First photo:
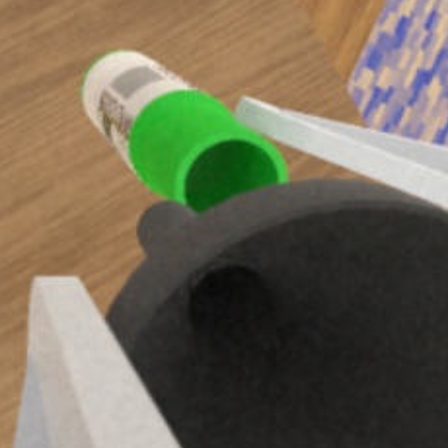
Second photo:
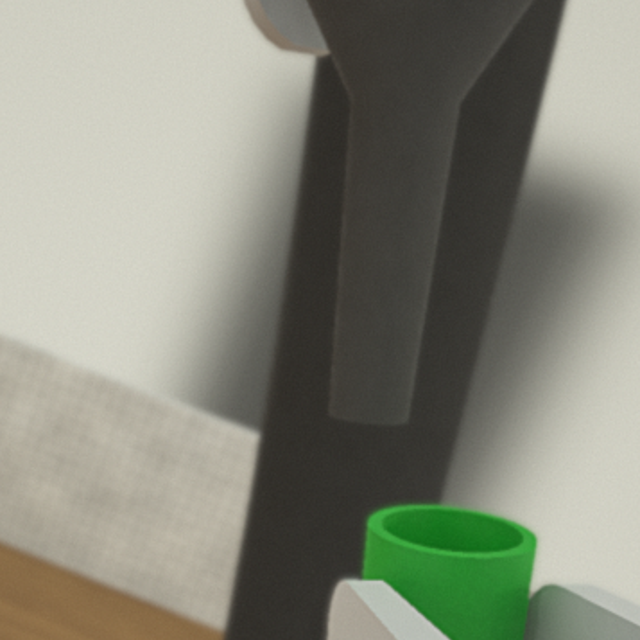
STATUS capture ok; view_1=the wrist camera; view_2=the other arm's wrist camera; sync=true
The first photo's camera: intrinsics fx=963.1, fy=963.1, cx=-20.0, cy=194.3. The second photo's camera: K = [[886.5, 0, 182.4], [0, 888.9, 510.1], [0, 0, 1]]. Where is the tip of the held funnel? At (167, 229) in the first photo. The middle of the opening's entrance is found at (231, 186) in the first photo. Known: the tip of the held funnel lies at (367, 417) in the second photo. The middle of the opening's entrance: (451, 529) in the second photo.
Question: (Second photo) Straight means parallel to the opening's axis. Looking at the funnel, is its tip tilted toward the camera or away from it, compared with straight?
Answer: toward
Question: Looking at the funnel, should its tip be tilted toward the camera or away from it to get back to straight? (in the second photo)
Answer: away
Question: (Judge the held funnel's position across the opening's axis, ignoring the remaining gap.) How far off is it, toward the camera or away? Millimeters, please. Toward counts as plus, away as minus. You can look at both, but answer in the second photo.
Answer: -9.4 mm
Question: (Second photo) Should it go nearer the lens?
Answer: Yes
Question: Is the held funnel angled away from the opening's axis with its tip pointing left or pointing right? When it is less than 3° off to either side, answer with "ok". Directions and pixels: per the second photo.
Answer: ok
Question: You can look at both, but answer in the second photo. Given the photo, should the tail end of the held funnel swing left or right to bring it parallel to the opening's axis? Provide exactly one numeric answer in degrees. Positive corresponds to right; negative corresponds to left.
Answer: -1
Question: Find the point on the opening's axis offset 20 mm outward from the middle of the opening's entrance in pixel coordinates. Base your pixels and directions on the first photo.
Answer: (264, 215)
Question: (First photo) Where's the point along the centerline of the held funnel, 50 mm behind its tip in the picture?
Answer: (248, 326)
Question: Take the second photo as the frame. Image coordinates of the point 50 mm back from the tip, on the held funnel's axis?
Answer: (412, 39)
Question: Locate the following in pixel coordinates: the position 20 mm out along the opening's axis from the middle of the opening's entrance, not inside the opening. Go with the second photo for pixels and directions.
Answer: (469, 383)
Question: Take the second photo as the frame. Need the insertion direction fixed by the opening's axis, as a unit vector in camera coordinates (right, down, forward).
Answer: [-0.03, 0.95, 0.30]
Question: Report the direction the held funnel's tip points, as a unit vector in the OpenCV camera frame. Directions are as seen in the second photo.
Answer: [-0.06, 0.96, 0.27]
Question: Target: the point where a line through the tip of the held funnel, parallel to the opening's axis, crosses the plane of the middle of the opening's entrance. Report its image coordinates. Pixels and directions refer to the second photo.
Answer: (360, 500)
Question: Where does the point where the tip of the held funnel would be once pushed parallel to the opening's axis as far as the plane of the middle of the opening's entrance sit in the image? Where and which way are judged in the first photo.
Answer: (152, 210)
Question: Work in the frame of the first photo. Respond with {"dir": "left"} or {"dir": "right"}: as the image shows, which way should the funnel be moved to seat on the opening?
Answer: {"dir": "right"}
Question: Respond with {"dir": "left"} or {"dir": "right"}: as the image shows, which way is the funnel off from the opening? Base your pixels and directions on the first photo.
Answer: {"dir": "left"}
